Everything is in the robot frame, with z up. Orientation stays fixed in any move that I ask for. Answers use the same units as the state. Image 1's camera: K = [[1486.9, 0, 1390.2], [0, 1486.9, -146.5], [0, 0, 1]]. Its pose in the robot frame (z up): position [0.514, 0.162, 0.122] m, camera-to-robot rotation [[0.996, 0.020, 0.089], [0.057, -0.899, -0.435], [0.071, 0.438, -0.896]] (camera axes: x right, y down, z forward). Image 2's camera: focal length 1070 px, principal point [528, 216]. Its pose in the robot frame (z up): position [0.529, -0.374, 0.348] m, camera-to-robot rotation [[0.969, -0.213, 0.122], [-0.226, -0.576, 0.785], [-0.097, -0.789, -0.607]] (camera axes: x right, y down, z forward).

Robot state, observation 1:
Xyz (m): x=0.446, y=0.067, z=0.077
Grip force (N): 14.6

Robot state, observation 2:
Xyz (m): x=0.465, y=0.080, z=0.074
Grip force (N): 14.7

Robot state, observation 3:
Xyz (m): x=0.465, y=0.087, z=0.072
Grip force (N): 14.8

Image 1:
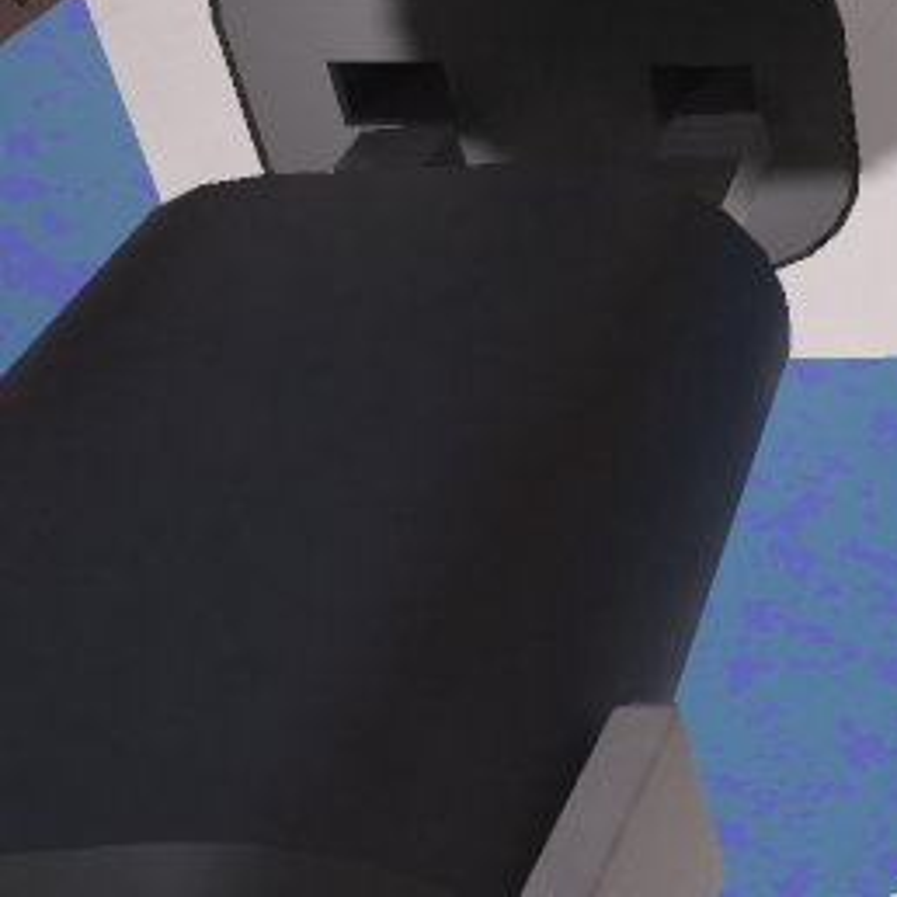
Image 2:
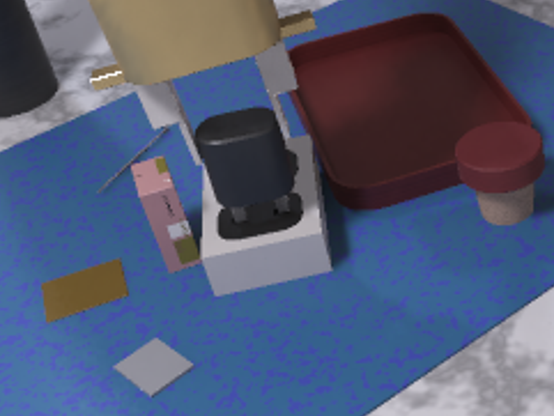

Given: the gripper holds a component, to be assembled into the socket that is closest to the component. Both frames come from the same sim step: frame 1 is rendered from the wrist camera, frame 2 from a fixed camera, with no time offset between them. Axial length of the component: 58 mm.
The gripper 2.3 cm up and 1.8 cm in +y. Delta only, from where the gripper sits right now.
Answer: x=0.000, y=0.018, z=0.023
